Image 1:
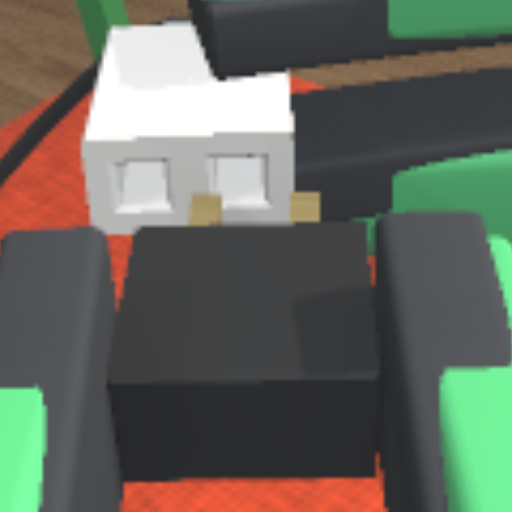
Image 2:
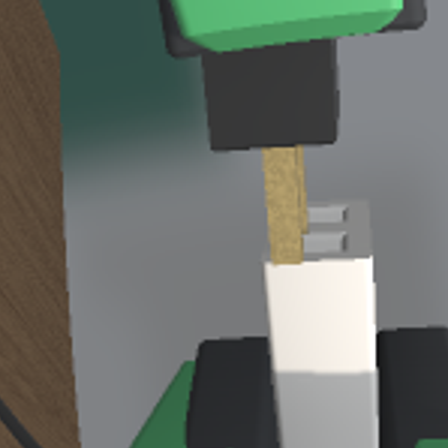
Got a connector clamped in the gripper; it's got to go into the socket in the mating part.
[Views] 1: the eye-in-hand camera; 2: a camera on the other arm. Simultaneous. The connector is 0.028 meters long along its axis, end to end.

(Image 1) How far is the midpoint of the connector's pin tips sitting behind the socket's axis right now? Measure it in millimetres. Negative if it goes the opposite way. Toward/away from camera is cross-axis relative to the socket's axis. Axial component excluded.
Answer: 1.7
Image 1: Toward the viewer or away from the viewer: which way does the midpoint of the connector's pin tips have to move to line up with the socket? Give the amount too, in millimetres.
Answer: 1.7 mm toward
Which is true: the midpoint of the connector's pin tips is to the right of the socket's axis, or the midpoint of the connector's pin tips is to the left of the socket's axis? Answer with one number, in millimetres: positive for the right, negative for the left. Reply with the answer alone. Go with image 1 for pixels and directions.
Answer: 5.5
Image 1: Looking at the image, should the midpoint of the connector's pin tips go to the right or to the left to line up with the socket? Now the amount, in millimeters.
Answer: 5.5 mm left
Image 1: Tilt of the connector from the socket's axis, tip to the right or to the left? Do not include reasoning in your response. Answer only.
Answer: right
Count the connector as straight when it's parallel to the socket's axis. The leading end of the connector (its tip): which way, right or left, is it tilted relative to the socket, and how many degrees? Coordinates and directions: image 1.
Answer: Right, 2°
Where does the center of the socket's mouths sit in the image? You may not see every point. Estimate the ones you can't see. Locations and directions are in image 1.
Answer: (189, 183)
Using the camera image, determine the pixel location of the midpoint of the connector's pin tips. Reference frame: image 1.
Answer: (256, 205)
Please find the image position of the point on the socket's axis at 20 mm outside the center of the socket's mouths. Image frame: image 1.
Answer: (180, 329)
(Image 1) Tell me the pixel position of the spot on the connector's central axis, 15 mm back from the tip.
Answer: (251, 311)
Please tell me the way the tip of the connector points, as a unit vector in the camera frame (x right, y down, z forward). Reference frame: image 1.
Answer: [0.02, -0.63, 0.77]
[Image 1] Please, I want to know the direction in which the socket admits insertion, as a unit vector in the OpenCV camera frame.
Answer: [-0.01, -0.63, 0.78]
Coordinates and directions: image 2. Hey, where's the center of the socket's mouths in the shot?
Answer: (319, 227)
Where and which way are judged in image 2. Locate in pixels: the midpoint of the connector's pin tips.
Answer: (291, 245)
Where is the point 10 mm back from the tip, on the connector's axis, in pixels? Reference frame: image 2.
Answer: (282, 128)
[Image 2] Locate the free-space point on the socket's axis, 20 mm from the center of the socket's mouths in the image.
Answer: (304, 4)
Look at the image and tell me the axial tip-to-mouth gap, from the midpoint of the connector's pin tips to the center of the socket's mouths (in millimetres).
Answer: 0.3
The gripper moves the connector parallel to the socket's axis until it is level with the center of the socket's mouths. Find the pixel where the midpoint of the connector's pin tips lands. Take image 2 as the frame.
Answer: (291, 248)
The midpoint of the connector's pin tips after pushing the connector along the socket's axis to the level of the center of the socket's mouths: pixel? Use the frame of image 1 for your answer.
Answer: (256, 203)
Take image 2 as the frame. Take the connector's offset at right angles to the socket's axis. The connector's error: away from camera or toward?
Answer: Toward the camera.
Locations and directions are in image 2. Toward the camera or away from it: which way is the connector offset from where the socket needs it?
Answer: Toward
